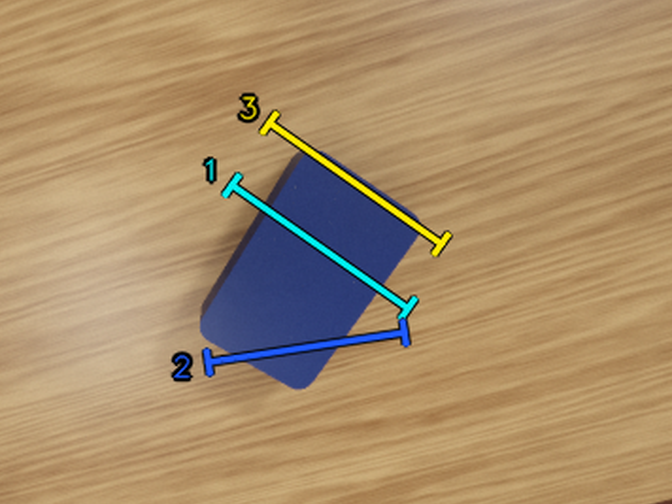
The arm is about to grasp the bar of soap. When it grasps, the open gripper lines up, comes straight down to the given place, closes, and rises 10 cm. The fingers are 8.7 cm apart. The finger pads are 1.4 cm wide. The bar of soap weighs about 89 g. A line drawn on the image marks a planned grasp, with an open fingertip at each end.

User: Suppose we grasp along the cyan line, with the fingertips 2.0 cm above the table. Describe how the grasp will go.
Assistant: It's held firmly, and lifts cleanly.
